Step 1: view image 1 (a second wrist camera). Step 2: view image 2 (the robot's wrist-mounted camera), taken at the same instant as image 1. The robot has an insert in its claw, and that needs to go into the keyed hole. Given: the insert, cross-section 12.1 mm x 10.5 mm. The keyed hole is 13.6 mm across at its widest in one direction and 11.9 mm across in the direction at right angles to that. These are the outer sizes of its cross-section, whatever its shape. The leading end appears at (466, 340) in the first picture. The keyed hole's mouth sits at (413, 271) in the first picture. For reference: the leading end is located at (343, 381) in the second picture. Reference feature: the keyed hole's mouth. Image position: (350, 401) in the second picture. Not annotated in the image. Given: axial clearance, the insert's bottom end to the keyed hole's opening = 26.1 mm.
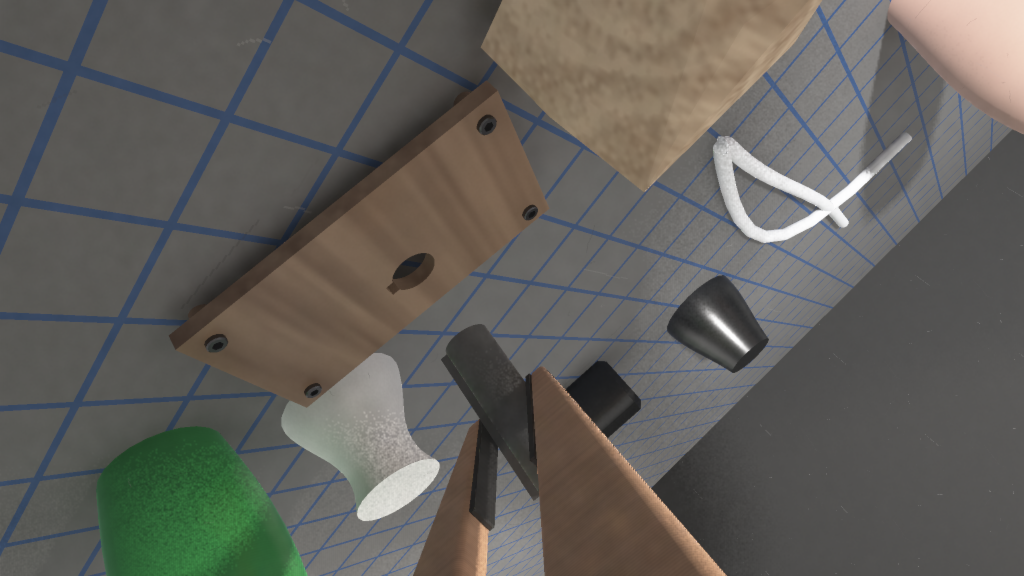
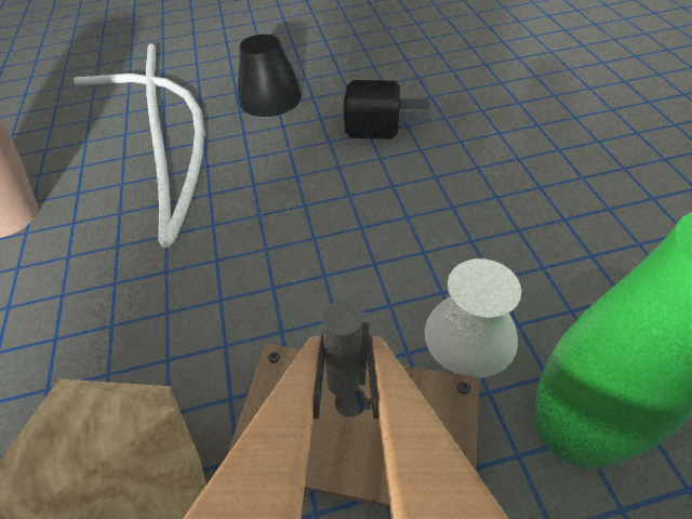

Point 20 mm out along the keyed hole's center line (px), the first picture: (457, 328)
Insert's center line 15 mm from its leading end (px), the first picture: (502, 393)
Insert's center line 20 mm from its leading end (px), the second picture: (342, 349)
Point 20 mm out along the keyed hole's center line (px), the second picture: (347, 377)
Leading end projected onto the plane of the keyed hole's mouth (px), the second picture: (347, 412)
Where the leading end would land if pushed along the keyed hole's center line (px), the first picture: (406, 263)
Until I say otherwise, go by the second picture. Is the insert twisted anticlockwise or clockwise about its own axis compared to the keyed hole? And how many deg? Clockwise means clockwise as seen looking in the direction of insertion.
12° anticlockwise
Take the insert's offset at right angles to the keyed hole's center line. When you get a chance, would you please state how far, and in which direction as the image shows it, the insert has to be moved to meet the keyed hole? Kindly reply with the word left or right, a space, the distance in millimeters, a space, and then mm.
right 1.5 mm
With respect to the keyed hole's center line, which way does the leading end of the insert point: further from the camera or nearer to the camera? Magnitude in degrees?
1° nearer
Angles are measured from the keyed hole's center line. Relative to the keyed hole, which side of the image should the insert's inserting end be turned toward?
Right
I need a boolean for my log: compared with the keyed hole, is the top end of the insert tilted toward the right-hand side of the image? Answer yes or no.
yes
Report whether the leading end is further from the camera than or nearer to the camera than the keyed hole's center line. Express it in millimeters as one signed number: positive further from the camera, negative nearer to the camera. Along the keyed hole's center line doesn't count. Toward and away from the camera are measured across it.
-4.2
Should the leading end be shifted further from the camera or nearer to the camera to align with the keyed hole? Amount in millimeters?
4.2 mm further
